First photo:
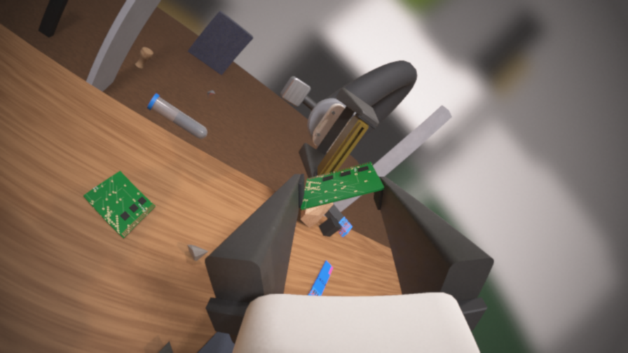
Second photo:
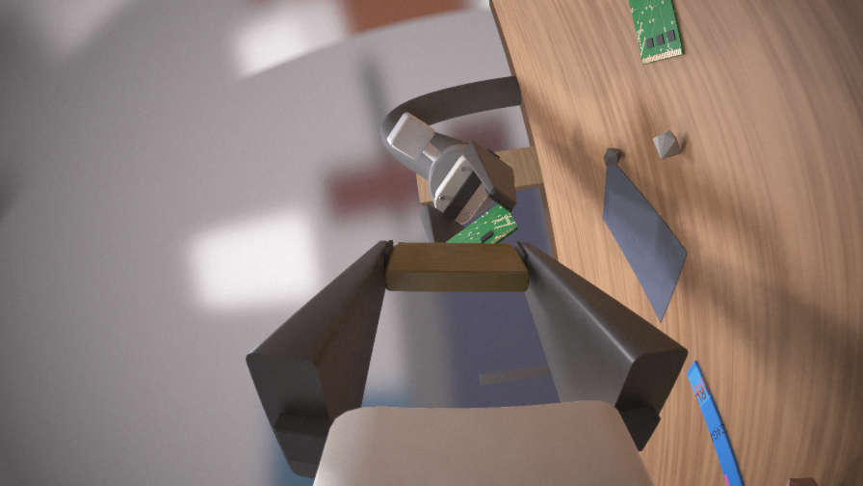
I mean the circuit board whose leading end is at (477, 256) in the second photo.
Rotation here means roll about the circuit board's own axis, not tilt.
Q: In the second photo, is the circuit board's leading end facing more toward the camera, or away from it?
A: Toward

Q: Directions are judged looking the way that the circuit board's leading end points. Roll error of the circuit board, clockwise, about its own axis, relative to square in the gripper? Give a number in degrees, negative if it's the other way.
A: -17

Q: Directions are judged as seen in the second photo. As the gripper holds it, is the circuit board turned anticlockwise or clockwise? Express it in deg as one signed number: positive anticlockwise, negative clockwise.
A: -17
